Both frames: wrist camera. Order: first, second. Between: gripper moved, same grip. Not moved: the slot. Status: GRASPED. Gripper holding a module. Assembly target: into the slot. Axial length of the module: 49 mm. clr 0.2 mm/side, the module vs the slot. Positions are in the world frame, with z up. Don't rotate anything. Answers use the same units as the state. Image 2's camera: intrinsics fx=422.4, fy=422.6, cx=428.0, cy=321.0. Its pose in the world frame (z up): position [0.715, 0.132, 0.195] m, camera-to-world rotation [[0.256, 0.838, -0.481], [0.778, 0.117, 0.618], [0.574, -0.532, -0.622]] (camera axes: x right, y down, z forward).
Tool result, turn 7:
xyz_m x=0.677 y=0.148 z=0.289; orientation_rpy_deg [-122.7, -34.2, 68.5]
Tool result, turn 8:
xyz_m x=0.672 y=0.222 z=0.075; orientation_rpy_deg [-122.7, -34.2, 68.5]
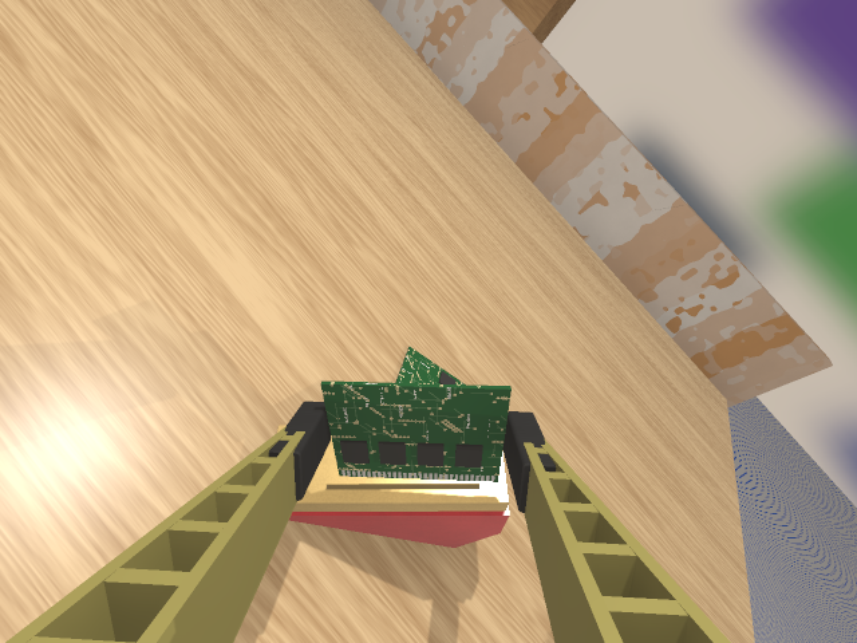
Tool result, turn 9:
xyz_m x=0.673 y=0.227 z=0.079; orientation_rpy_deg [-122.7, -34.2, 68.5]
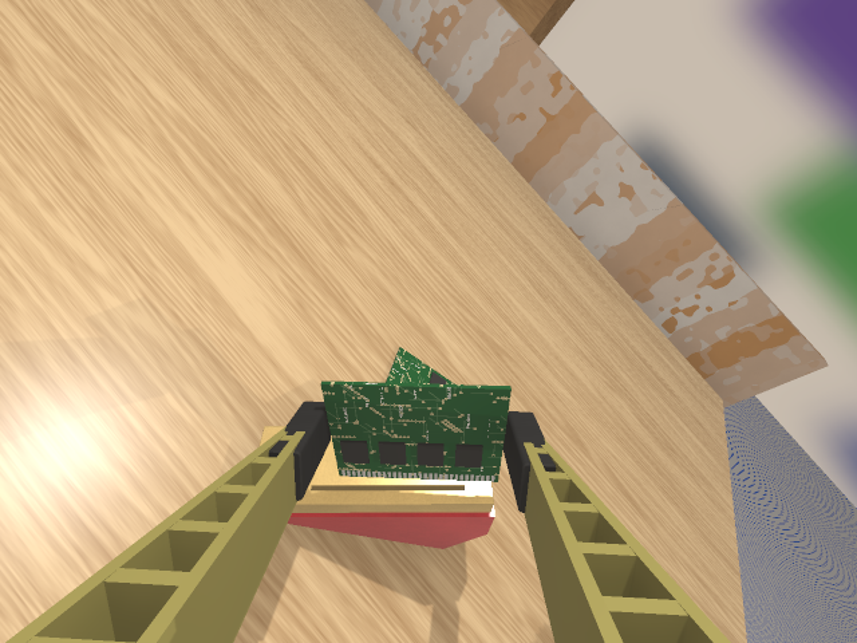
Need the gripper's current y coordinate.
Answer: 0.227 m
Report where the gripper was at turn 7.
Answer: x=0.677 y=0.148 z=0.289
